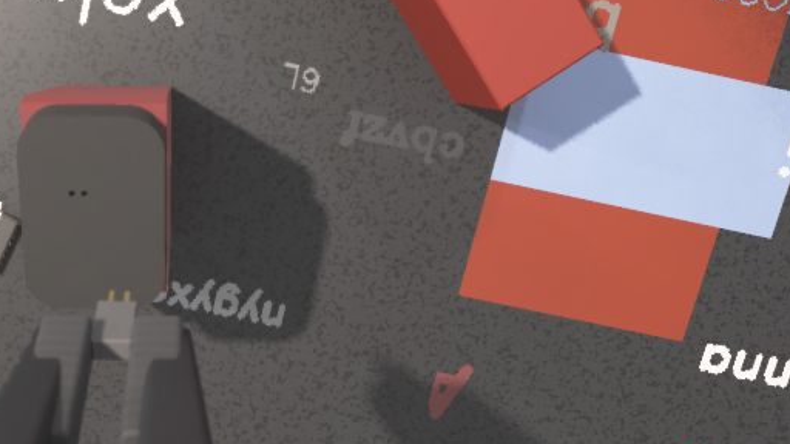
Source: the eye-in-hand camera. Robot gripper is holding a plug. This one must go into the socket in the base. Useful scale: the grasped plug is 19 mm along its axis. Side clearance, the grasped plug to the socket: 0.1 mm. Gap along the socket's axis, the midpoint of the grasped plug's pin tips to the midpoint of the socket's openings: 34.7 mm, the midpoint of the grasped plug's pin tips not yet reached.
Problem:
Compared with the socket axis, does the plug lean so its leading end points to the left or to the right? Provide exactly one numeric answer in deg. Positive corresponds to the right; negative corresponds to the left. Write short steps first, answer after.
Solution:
Leading end at (119, 293)
10 mm back along its center line: (115, 322)
If it were straight, that would be at (115, 322)
The difference has a component of 0.1 px to the left
At about 6.38 px/mm, that's 0.1 / 6.38 = 0.0 mm
Its back end leans asin(0.0 / 10) = 0° that way
Final answer: 0
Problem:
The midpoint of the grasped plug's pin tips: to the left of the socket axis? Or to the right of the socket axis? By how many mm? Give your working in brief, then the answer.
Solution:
Leading end at (119, 293), socket at (78, 194)
Gap along the axis ≈ 34.7 mm
Pushed straight in, it lands at (131, 214)
Its miss has a component of 55.8 px to the right
Scale that way ≈ 5.02 px/mm
Offset = 55.8 / 5.02 = 11.1 mm
Final answer: Right, 11.1 mm
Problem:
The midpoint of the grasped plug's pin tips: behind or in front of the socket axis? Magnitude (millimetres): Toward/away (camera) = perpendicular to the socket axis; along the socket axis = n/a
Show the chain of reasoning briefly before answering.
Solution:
Leading end at (119, 293), socket at (78, 194)
Gap along the axis ≈ 34.7 mm
Pushed straight in, it lands at (131, 214)
Its miss has a component of 8.2 px away from the viewer
Scale that way ≈ 4.62 px/mm
Offset = 8.2 / 4.62 = 1.8 mm
Final answer: Behind, 1.8 mm
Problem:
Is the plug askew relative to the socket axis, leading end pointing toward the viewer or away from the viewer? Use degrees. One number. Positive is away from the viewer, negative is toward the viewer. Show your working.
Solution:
If it were straight, the plug would be seen about 27° from end-on
It's seen about 27° from end-on
Its back end leans 27 - 27 = 0°
Final answer: 0
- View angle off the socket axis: 22°
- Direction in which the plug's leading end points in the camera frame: [0.01, -0.40, 0.92]
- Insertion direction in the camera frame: [0.01, -0.40, 0.92]
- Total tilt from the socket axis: 0°
